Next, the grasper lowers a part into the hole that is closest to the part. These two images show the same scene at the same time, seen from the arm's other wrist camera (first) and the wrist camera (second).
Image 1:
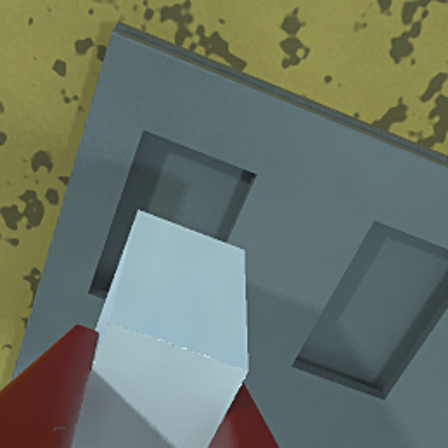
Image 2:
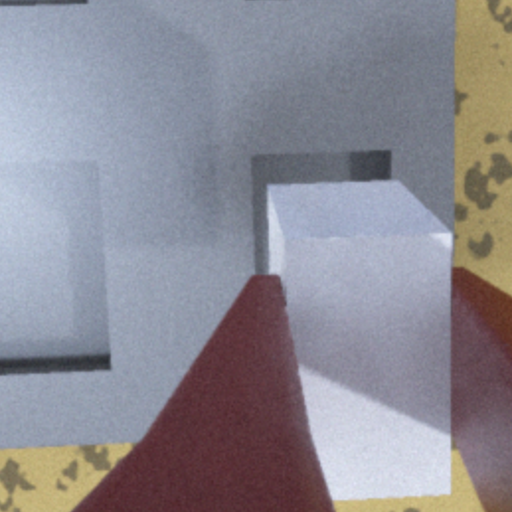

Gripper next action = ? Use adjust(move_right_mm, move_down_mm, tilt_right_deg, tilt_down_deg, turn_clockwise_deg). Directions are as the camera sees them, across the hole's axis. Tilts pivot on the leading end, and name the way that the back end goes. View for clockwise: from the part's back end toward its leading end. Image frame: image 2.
adjust(0.9, 1.7, 0, 0, 0)
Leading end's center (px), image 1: [158, 310]
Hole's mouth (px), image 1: [167, 237]
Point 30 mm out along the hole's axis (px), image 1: [156, 305]
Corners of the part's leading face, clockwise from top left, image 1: [138, 209], [244, 249], [176, 396], [83, 363]
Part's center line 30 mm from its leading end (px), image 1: [143, 406]
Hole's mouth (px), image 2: [323, 258]
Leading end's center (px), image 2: [335, 289]
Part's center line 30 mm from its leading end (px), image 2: [361, 350]
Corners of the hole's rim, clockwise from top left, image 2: [250, 154], [391, 149], [392, 357], [257, 363]
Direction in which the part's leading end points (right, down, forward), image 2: [-0.07, -0.23, 0.97]
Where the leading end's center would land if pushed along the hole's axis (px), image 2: [317, 248]
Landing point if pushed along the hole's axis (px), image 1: [168, 246]
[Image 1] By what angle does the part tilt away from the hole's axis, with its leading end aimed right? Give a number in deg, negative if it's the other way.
0.1
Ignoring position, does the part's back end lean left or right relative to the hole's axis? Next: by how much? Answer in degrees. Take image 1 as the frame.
Left, 0.1°
